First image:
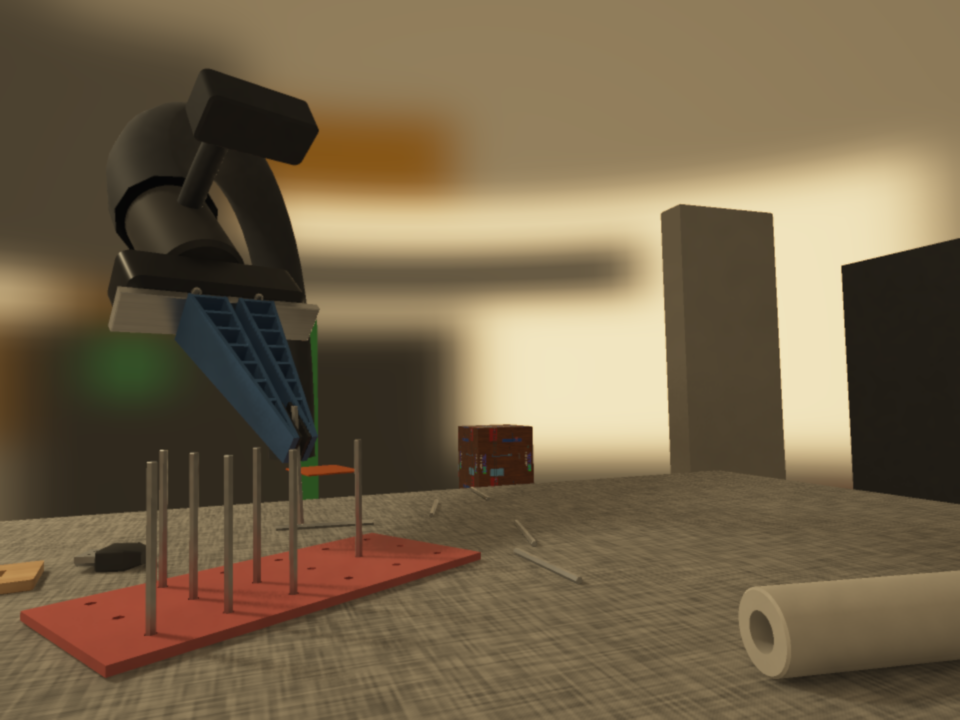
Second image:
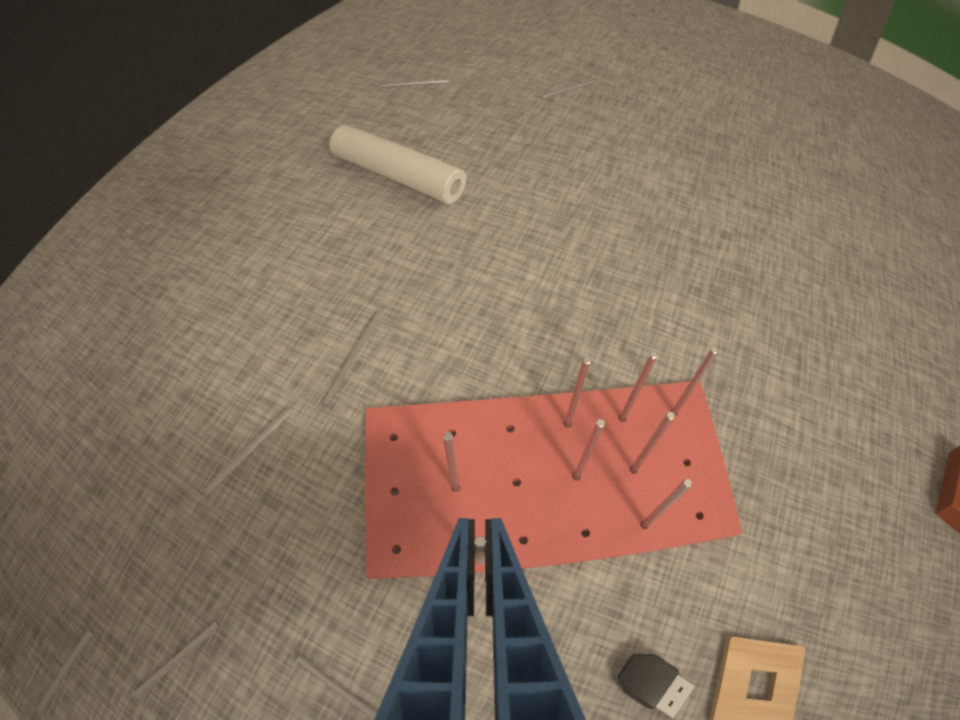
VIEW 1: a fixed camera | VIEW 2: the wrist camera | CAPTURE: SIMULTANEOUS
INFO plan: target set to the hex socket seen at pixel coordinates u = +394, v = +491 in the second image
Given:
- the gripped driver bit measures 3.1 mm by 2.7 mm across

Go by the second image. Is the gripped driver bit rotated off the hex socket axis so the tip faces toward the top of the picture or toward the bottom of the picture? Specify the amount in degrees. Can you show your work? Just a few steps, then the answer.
Tip at (479,561)
50 mm back along its center line: (479,542)
If it were straight, that would be at (478,526)
The difference has a component of 16.3 px toward the bottom of the picture
At about 3.7 px/mm, that's 16.3 / 3.7 = 4.4 mm
Its tail end leans asin(4.4 / 50) = 5° that way, so its tip points toward the top of the picture
Answer: up, 5°

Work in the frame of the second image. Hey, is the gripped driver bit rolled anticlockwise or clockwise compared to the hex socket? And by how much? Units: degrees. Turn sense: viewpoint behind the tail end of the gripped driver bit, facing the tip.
Can't tell exactly from this view: somewhere between 25° clockwise and 7° anticlockwise. A closer look or another angle would help.

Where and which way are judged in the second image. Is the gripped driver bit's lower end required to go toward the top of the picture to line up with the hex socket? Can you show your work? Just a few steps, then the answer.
Tip at (479,561), hex socket at (394,491)
Gap along the axis ≈ 11.2 mm
Pushed straight in, it lands at (480,566)
Its miss has a component of 74.4 px toward the bottom of the picture
Scale that way ≈ 2.54 px/mm
Offset = 74.4 / 2.54 = 29.3 mm
Answer: yes

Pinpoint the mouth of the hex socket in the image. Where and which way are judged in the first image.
(400,545)

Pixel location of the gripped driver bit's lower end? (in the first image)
(300,524)

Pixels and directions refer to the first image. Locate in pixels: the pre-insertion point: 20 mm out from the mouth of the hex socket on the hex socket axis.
(399,501)

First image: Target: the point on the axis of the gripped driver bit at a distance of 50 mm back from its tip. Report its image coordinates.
(294,412)

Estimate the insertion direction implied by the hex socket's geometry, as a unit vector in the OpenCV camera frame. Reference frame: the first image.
[0.02, 1.00, -0.06]

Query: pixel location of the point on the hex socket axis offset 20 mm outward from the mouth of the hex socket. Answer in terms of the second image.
(386,473)

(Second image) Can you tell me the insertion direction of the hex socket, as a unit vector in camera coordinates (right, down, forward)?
[0.01, 0.53, 0.85]

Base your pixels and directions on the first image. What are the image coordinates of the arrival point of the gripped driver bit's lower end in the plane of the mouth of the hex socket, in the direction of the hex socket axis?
(301,549)

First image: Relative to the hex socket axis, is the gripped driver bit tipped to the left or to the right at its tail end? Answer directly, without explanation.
left

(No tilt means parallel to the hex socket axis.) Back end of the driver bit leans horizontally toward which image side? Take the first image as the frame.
Left

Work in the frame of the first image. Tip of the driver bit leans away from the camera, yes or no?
No

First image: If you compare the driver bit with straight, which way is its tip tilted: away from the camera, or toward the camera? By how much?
Toward the camera, 4 degrees
